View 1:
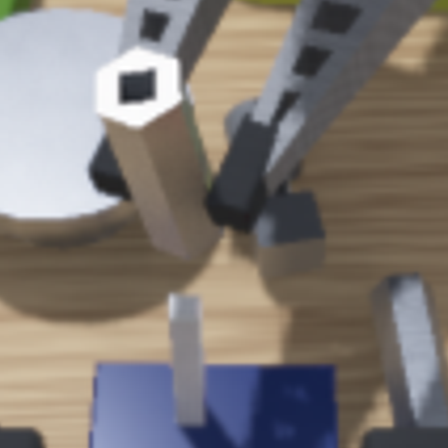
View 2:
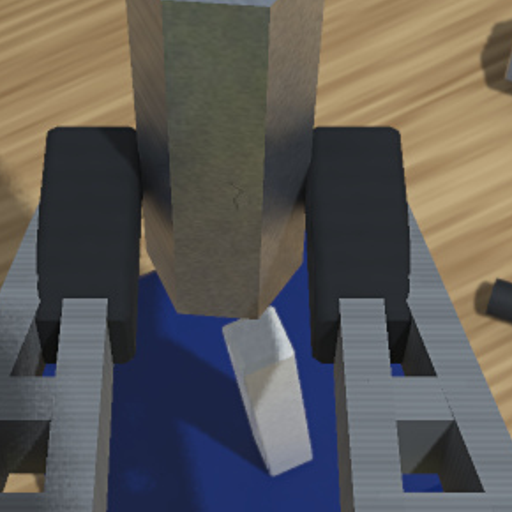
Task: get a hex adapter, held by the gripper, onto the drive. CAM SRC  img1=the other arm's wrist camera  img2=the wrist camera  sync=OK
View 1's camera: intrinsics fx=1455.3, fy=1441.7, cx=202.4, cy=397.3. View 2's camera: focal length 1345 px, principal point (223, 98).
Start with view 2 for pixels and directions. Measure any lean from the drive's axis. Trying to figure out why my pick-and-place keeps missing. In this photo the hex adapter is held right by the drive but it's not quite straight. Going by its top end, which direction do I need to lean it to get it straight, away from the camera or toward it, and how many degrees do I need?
Toward the camera, 7.2°

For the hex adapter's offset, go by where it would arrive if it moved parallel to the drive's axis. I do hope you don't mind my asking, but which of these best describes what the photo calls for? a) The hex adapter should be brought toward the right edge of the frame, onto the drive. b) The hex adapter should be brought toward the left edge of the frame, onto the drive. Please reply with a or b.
a

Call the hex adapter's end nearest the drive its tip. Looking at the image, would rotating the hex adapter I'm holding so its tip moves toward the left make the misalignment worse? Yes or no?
Yes

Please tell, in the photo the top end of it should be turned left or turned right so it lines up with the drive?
left

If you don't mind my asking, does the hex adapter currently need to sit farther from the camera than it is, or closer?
farther

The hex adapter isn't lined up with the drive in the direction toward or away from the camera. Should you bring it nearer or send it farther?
Farther

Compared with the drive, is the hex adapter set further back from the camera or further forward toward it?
Further forward

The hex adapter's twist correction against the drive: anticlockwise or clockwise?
The twist correction is clockwise.

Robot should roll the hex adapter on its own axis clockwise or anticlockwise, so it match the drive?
clockwise

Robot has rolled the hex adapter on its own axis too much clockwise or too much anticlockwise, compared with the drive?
anticlockwise
